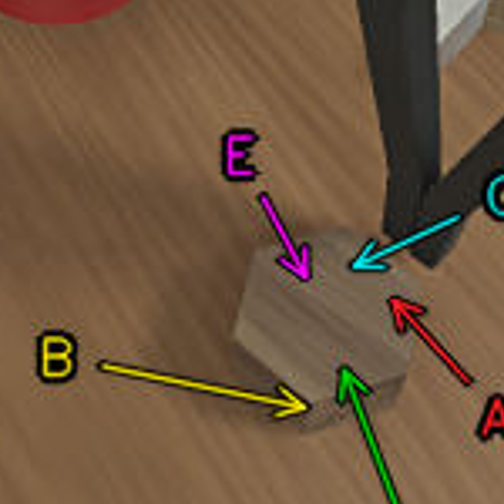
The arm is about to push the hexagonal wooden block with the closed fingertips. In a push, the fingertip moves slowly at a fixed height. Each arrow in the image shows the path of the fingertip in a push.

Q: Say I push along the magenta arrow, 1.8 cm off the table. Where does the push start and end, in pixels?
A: From (263, 196) to (305, 277)

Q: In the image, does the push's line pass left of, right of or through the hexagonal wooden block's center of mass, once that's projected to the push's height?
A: Through it

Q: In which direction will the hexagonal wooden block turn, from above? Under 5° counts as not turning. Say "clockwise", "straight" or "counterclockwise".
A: straight
